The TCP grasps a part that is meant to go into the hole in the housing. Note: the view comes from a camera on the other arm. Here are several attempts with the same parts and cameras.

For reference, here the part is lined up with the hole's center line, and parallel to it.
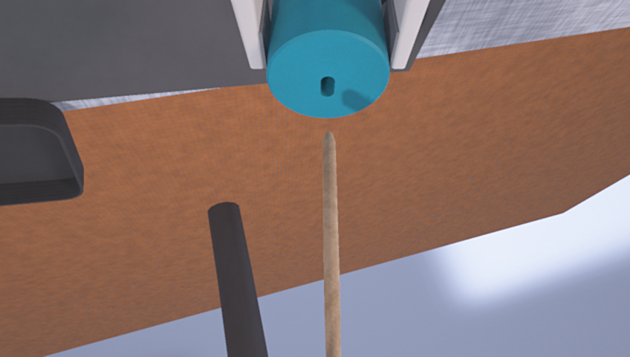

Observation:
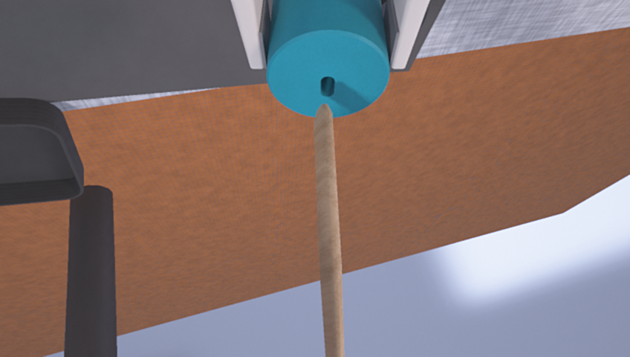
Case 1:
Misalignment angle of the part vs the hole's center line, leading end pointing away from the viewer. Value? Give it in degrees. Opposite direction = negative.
-5

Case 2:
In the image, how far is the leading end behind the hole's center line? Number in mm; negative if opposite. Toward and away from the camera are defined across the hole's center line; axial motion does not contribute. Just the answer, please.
-2.3

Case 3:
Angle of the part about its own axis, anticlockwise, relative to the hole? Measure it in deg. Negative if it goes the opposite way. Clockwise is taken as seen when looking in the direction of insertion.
-22

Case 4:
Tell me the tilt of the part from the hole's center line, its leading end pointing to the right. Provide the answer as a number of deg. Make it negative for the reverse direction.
-2
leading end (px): [322, 108]
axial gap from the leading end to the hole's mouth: 11.4 mm
